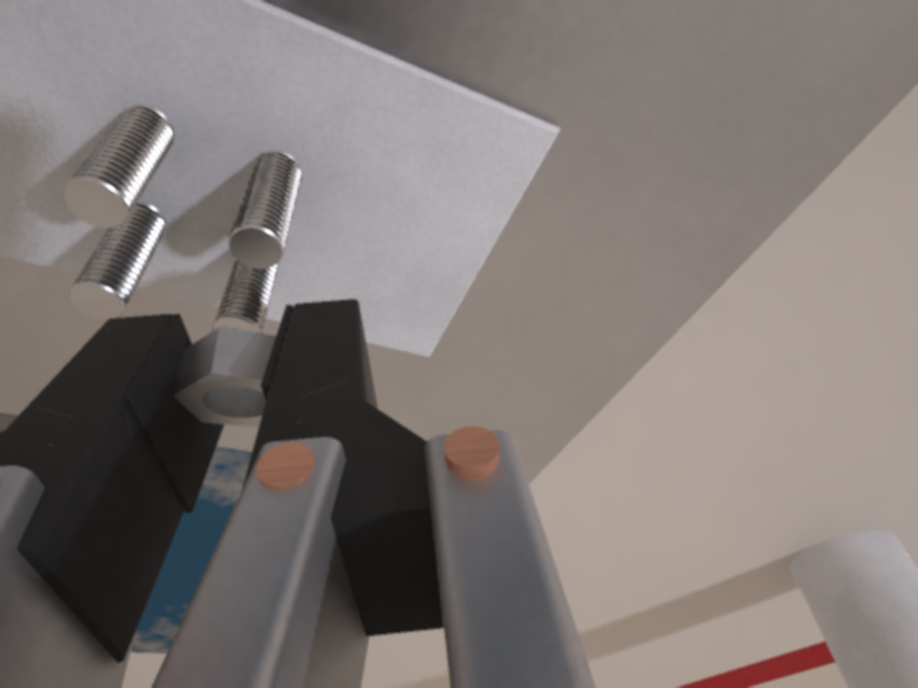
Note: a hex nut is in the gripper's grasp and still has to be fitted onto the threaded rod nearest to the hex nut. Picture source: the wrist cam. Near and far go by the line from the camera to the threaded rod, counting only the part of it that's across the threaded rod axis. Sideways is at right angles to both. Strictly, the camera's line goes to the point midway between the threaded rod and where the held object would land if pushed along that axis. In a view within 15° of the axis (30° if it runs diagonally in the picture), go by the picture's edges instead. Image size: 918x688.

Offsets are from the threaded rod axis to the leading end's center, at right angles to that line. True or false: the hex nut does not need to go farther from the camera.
True

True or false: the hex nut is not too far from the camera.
False

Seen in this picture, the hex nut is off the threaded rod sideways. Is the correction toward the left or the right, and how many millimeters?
Toward the left, 2.4 mm

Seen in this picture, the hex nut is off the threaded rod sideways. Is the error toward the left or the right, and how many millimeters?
Toward the right, 2.4 mm

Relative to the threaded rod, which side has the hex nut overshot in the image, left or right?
Right

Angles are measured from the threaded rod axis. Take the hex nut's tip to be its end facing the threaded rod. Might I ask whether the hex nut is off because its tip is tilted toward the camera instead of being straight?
Yes

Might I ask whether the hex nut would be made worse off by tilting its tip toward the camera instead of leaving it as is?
Yes

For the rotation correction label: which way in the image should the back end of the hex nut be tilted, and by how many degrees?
Left, 5°

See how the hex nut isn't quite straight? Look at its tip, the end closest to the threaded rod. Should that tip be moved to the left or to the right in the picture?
Right
